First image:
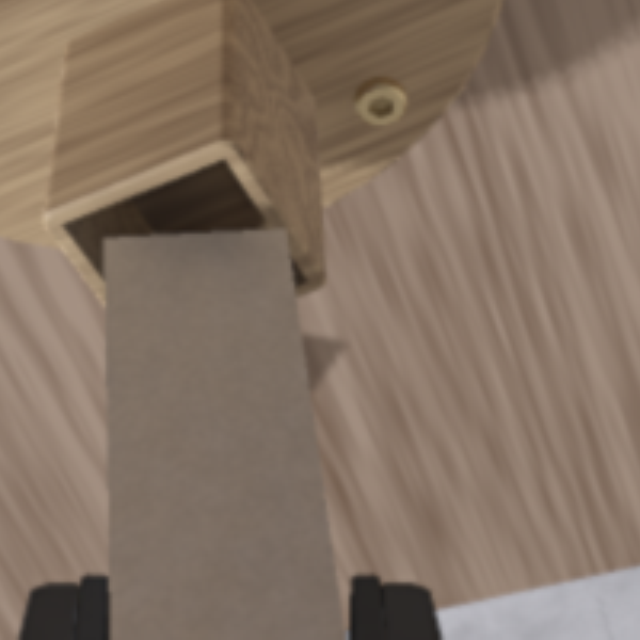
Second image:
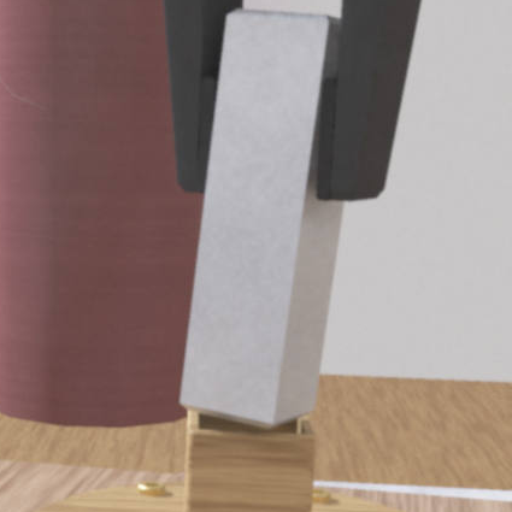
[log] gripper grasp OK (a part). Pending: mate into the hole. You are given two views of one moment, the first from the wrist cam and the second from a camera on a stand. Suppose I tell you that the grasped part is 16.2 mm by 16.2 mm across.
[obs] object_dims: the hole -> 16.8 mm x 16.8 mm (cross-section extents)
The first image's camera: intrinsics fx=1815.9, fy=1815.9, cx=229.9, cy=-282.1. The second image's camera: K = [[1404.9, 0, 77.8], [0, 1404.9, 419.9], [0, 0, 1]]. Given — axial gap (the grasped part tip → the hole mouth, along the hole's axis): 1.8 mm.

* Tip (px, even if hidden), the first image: (195, 293)
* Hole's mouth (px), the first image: (186, 253)
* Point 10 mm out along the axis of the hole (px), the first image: (183, 337)
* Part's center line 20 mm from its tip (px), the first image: (209, 469)
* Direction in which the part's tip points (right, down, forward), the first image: [-0.07, -0.44, 0.90]
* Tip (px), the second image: (246, 413)
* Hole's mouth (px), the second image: (249, 420)
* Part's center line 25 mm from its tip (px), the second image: (267, 258)
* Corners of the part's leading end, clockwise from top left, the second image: (188, 410), (227, 399), (304, 416), (268, 428)
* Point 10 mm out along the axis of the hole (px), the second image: (252, 359)
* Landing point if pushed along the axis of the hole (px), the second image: (246, 424)
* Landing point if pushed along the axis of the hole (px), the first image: (195, 279)

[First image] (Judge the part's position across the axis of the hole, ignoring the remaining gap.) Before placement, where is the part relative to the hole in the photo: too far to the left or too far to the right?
It's too far to the right.

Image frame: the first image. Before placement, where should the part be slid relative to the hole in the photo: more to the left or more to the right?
It should be slid more to the left.

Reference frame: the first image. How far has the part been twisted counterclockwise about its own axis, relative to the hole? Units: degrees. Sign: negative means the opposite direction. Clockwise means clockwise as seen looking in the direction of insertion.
-28

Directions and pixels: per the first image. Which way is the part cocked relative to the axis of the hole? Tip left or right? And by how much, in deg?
4° left

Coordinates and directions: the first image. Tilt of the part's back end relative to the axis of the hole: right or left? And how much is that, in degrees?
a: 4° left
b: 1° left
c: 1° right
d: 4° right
d

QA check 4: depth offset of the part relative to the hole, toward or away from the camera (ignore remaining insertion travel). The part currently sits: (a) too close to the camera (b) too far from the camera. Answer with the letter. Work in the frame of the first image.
b

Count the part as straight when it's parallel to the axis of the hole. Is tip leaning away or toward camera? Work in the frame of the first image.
away

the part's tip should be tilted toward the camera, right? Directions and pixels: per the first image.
yes
